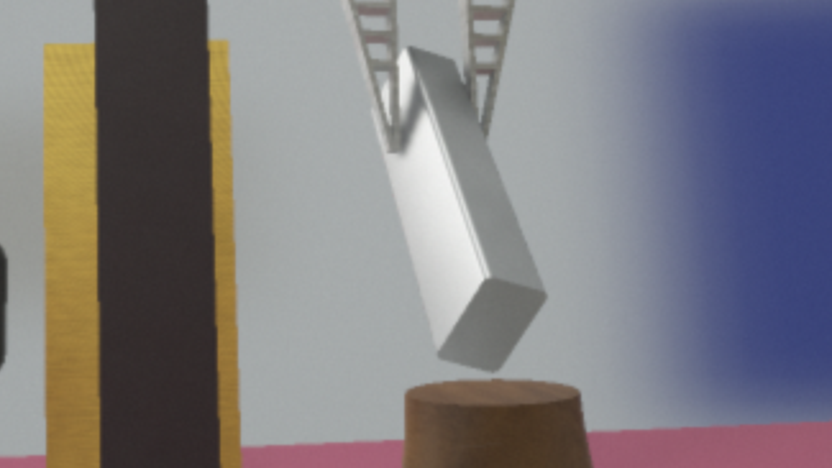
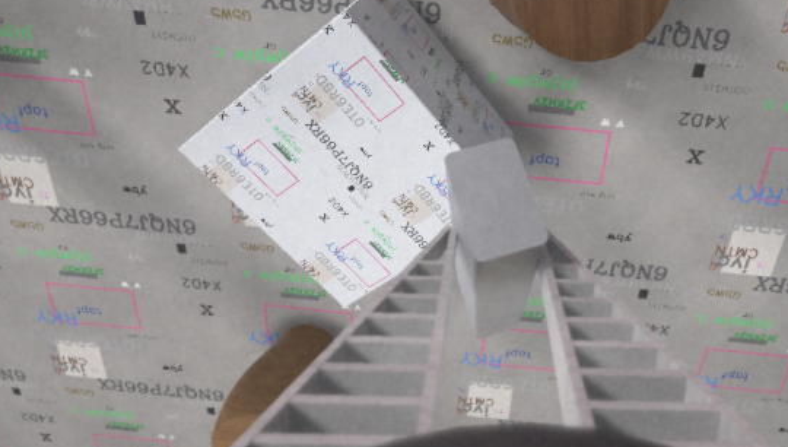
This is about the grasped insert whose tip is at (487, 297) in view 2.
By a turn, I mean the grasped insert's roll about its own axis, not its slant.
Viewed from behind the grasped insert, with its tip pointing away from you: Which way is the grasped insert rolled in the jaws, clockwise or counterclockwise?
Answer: Counterclockwise
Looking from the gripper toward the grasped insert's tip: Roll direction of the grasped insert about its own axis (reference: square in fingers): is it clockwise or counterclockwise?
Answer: Counterclockwise
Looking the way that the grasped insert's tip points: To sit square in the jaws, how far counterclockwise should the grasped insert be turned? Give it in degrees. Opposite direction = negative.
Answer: -18
